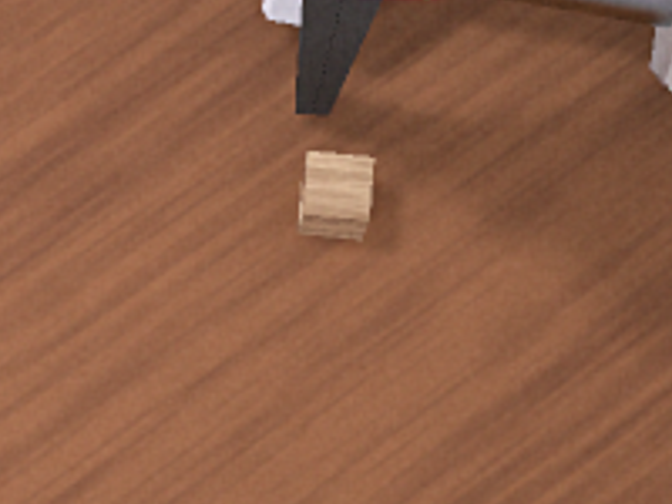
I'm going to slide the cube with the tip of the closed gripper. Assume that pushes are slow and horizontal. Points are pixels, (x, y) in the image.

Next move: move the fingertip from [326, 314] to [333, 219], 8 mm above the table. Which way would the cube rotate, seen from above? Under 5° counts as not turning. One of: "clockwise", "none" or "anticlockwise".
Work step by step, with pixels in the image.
In the image, it goes mostly up.
The center of mass is at [335, 196].
The push's line passes through the center of mass.
Pushing up, through the center of mass, slides it with almost no turn.
Answer: none
